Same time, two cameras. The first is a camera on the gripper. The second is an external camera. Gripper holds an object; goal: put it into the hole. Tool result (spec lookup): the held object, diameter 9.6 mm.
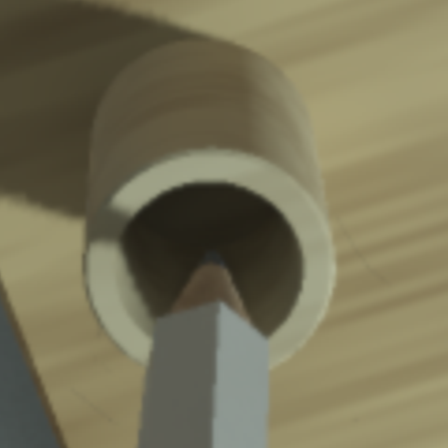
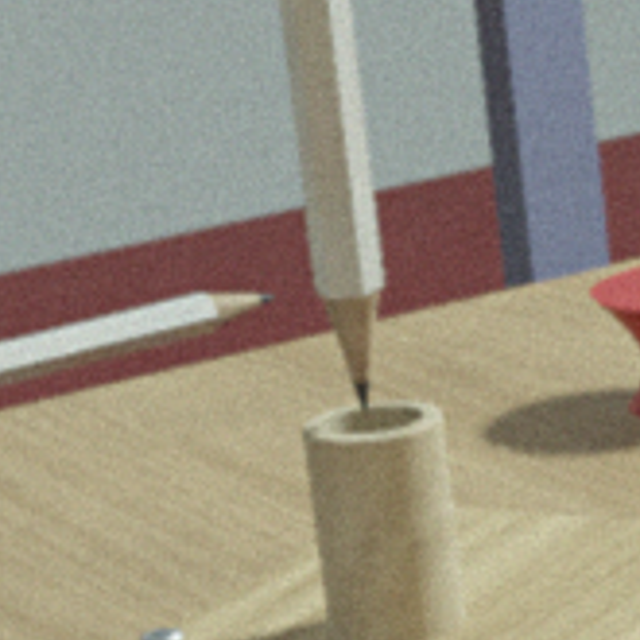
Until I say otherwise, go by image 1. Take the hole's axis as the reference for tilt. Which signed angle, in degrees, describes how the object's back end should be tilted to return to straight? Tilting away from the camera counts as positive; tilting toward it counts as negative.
-4°
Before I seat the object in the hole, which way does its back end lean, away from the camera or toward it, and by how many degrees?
Away from the camera, by 4 degrees.
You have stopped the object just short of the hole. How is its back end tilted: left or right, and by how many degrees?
Left, 3°
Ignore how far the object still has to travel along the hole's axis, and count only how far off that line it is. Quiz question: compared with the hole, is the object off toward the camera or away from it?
Toward it
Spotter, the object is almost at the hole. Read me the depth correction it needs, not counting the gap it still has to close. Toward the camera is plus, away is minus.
-1.7 mm
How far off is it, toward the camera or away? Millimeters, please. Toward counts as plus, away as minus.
+1.7 mm
